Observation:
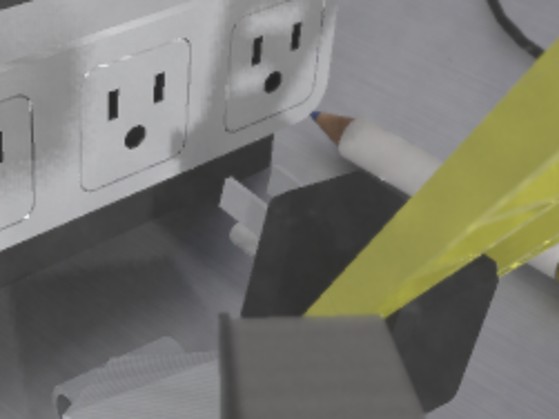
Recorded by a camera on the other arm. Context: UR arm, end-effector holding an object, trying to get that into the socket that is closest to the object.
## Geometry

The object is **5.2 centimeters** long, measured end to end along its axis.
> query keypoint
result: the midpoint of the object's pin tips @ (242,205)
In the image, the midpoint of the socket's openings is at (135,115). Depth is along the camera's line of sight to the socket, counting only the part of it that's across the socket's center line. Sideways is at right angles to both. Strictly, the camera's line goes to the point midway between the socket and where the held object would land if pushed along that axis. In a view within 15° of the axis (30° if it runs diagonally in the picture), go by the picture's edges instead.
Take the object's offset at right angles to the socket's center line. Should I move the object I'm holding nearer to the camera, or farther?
I should move it farther.
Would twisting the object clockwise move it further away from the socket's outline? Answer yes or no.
Yes
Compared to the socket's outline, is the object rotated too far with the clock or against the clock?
with
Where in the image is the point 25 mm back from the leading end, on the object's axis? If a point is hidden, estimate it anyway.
(330,273)
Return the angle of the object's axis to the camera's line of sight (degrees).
55.4
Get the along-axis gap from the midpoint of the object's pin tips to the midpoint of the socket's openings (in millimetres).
44
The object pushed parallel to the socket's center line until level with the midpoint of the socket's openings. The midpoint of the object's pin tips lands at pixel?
(114,105)
